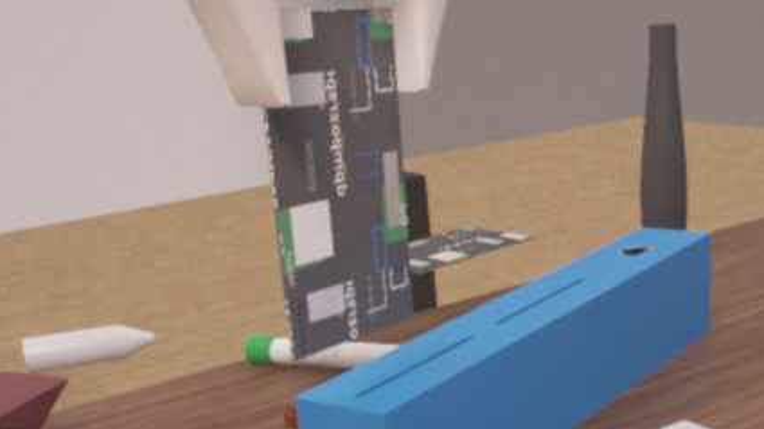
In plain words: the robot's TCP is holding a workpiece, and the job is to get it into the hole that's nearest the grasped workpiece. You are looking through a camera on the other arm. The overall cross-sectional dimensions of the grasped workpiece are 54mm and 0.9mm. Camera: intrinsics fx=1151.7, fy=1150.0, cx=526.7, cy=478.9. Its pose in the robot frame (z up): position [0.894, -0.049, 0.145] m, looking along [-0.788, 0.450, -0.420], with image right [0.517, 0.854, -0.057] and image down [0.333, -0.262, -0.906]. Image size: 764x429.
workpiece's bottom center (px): (356, 337)
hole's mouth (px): (418, 364)
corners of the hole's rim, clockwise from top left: (354, 395), (469, 336), (475, 337), (360, 397)
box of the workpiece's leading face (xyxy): [294, 317, 410, 360]
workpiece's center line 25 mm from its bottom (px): (348, 249)
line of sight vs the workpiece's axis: 76 degrees
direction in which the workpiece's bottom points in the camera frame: [0.03, 0.93, 0.37]
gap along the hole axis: 8.8 mm
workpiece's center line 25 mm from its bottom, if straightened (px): (345, 250)
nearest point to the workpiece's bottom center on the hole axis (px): (415, 335)
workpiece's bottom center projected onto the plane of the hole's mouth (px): (360, 367)
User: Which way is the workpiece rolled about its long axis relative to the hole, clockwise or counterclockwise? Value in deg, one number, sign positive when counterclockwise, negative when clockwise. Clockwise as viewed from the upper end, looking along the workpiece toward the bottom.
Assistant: 1
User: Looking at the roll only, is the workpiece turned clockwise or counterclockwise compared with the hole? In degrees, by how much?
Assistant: 1 degree counterclockwise
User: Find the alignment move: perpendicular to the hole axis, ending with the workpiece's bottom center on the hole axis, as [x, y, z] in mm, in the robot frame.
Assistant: [9.1, 14.1, 0.0]
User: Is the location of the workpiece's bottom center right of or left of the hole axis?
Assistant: left
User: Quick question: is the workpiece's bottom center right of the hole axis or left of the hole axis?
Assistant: left
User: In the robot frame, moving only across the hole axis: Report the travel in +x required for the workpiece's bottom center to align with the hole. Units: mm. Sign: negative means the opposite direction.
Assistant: 9.1
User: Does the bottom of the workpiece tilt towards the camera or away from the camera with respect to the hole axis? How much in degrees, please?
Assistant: 3 degrees towards
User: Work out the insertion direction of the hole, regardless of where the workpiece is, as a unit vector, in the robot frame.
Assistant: [0.00, 0.00, -1.00]
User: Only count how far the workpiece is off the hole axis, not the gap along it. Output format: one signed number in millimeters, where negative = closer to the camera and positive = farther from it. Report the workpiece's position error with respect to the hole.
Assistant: 2.9
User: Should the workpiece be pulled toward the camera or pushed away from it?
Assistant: pulled
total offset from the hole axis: 16.8 mm
